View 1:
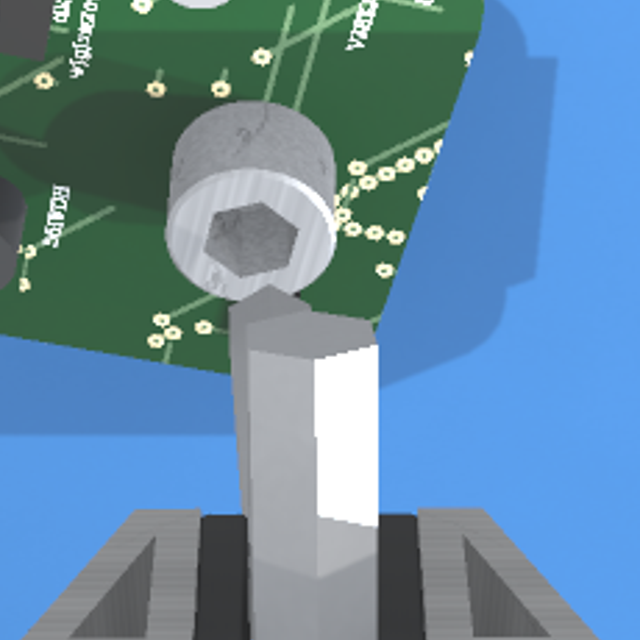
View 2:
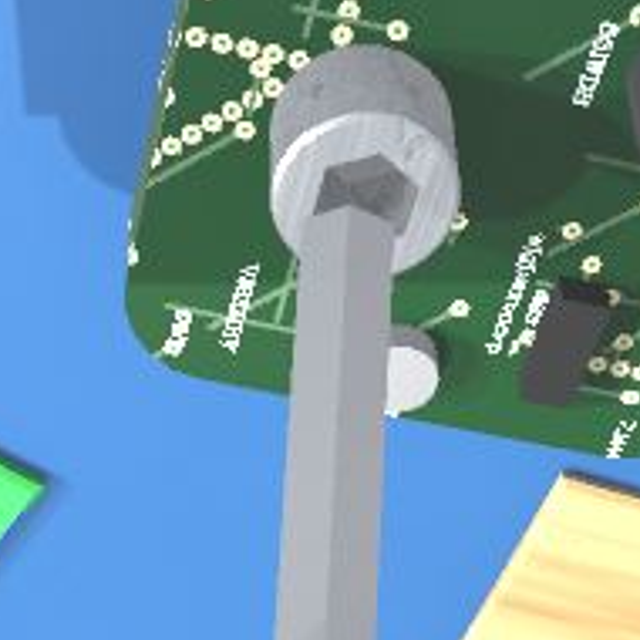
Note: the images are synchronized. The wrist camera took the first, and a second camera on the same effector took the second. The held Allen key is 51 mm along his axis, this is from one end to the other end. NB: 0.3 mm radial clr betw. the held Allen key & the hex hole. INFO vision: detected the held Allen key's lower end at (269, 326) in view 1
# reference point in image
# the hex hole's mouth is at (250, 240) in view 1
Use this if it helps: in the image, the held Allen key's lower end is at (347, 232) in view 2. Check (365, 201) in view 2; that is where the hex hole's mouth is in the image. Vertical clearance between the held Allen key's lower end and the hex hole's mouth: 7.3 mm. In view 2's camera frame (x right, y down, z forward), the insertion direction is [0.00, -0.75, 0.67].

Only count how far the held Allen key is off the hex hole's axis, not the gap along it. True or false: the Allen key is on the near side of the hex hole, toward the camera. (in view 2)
True
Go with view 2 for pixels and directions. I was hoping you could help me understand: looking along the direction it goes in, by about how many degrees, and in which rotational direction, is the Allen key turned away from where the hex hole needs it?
13° counterclockwise
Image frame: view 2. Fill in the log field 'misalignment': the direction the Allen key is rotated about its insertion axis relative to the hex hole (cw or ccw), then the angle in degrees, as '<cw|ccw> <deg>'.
ccw 13
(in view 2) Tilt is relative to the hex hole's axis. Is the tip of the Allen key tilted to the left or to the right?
The tip is tilted to the right.
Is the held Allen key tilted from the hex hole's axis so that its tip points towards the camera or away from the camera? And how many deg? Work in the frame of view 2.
21 degrees towards
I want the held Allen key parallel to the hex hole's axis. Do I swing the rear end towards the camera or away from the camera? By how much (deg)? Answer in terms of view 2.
21 degrees towards
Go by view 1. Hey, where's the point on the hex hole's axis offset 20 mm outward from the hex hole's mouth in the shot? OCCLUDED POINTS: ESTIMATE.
(243, 424)
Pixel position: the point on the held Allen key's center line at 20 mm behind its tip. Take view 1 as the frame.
(284, 432)
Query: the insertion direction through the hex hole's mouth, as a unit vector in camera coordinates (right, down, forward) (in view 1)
[-0.02, -0.62, 0.79]
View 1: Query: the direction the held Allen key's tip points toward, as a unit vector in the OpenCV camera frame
[-0.08, -0.29, 0.95]
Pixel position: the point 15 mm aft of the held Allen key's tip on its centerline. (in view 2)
(336, 433)
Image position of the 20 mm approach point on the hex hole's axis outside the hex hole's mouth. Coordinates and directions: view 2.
(377, 379)
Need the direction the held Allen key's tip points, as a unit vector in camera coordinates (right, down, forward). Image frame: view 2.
[0.06, -0.94, 0.35]
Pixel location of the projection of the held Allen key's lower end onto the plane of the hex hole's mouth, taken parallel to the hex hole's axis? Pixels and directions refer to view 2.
(344, 172)
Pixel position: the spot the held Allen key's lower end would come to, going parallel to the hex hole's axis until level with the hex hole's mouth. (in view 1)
(271, 263)
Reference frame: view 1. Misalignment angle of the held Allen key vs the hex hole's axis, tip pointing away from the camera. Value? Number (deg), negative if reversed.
+22
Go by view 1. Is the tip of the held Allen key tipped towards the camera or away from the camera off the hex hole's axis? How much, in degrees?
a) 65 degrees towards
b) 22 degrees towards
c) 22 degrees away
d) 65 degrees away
c
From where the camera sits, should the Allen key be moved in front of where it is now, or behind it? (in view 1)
in front
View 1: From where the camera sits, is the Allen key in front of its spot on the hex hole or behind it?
behind
